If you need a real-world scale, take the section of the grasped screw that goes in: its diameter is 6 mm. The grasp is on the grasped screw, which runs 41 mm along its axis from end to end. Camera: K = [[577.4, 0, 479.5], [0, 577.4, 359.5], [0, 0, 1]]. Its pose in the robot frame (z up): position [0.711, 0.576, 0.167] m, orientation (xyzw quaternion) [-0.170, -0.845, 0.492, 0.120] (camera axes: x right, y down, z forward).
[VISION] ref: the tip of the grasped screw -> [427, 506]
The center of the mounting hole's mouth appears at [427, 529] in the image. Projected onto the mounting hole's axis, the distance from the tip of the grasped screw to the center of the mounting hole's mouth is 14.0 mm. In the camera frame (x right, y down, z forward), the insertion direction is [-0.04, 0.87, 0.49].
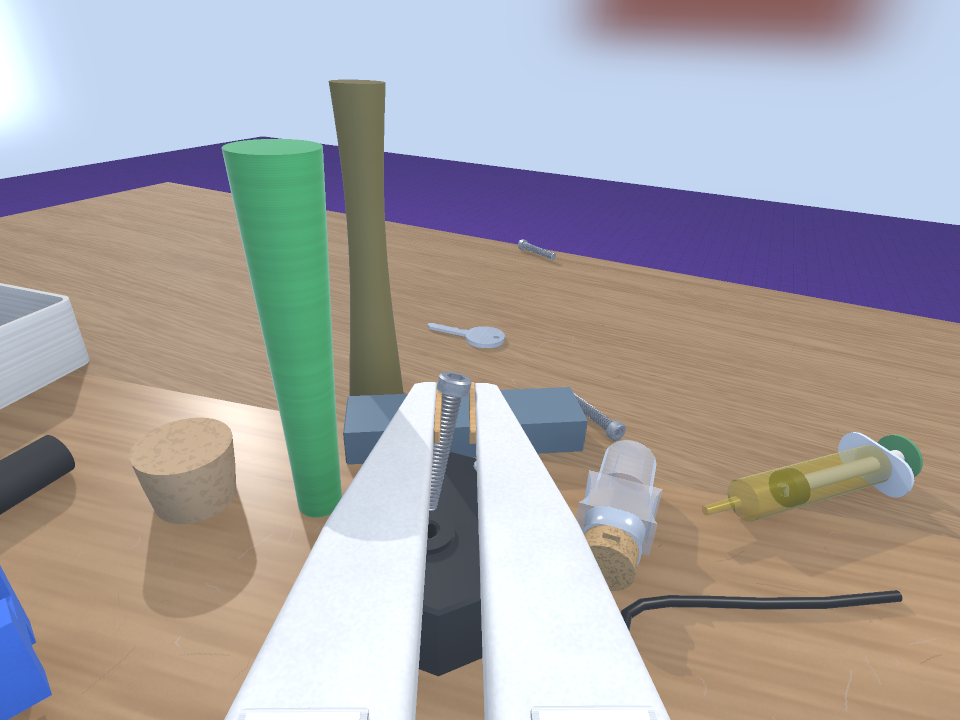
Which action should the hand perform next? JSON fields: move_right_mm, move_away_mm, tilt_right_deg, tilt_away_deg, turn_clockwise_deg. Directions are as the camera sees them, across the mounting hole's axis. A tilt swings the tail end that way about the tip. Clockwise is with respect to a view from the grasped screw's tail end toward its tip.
{"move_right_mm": -0.1, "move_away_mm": 4.5, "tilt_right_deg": -12, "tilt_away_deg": -12, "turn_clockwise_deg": 0}

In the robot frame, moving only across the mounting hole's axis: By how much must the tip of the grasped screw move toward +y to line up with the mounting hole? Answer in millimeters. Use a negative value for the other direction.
-4.3

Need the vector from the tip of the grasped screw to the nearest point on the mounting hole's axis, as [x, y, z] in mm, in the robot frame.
[-1.4, -4.3, 0.0]

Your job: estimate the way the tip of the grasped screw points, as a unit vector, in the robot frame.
[0.26, 0.13, -0.96]

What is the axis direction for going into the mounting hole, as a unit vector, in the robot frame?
[0.00, 0.00, -1.00]

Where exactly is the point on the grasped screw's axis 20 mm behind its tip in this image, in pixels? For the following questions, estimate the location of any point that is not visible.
[440, 445]

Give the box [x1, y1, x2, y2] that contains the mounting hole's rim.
[416, 521, 437, 536]

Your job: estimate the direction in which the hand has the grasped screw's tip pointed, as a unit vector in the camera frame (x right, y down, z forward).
[-0.22, 0.94, 0.26]

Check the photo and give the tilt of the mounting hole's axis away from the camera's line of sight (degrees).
45°

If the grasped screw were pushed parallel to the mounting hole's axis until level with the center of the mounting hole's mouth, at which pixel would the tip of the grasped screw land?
[427, 539]

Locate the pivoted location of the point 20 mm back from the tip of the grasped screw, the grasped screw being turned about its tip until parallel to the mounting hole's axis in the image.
[426, 452]
